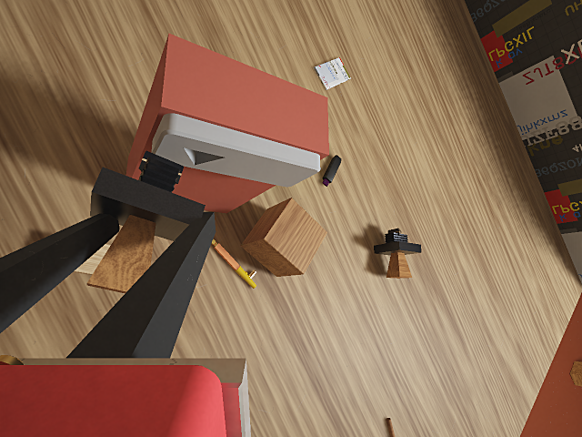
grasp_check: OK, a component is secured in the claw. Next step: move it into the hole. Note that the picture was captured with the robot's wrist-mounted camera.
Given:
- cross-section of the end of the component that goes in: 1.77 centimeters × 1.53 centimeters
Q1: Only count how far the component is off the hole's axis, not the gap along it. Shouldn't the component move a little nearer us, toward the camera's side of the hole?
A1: No

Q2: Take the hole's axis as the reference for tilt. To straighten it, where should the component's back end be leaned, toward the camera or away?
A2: It should be leaned away from the camera.

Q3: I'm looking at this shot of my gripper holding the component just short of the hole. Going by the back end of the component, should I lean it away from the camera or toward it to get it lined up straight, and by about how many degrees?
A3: Away from the camera, 3°

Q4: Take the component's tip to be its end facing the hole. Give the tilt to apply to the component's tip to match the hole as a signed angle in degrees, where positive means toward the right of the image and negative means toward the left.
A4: -12°

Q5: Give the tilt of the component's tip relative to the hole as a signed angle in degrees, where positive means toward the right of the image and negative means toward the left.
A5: +12°

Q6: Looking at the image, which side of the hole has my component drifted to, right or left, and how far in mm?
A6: Left, 17.5 mm
